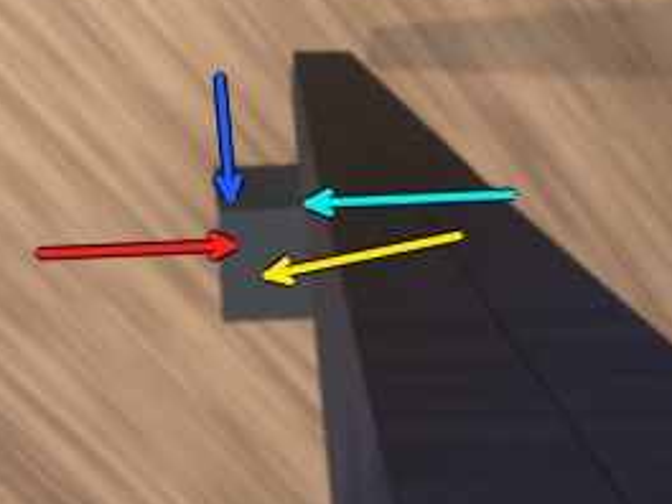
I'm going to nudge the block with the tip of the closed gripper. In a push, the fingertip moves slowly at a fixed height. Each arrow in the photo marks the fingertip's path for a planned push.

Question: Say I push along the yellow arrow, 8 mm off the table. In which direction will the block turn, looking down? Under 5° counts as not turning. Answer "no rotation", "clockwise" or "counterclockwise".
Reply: clockwise
